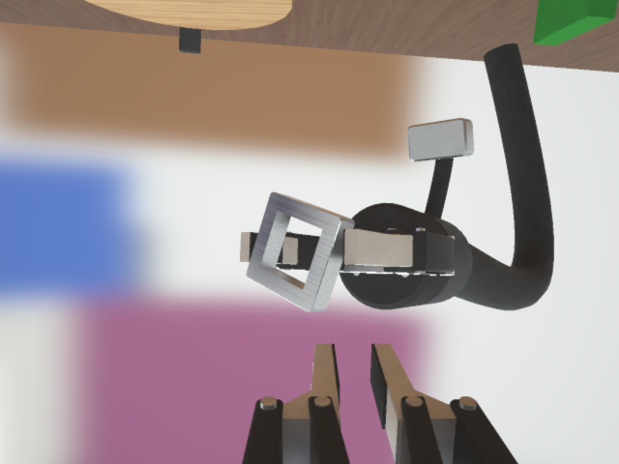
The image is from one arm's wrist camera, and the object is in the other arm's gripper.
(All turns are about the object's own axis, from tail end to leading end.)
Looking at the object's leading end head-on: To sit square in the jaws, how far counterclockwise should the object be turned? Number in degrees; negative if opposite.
20
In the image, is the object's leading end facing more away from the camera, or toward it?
toward
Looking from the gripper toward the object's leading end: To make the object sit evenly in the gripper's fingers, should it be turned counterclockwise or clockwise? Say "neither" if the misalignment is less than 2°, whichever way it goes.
clockwise
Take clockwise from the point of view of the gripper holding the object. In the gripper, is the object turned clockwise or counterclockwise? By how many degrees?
counterclockwise, 20°
